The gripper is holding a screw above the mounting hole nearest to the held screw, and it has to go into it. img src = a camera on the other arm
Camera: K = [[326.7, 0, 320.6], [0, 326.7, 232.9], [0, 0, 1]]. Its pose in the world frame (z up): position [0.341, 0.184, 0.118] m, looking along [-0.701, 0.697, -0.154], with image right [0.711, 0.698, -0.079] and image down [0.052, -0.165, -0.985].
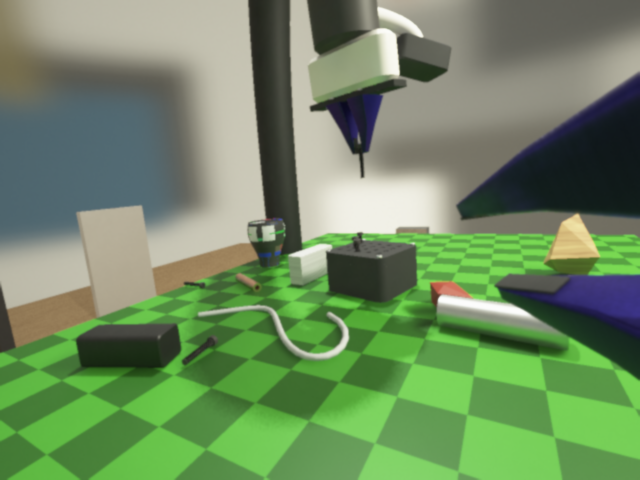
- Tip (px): (362, 178)
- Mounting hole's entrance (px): (367, 252)
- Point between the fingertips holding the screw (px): (360, 153)
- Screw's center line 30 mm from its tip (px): (360, 146)
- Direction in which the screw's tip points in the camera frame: [0.08, 0.99, 0.14]
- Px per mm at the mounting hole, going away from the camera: 0.2
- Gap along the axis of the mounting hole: 74.8 mm
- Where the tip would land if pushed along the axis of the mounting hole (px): (366, 252)
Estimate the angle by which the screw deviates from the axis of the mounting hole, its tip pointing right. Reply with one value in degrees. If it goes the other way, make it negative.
0
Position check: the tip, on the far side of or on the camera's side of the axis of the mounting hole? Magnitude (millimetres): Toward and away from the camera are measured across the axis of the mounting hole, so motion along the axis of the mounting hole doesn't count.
Hard to tell from this view: somewhere between 4.0 mm to the camera's side and 15.0 mm to the far side. I'd look again from closer, or from another side.
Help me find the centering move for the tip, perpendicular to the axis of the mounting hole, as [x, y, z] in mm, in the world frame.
[0.0, 0.8, 0.0]
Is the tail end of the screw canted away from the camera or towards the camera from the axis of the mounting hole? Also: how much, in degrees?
Can't tell exactly from this view: somewhere between 22° towards and 12° away. A closer look or another angle would help.
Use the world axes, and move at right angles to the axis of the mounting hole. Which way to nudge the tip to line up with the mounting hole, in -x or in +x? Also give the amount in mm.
0.0 mm
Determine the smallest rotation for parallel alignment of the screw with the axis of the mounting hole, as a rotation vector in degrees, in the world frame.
[1, 1, 0]
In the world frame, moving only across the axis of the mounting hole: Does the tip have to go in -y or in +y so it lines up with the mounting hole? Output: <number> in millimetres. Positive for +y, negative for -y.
0.8
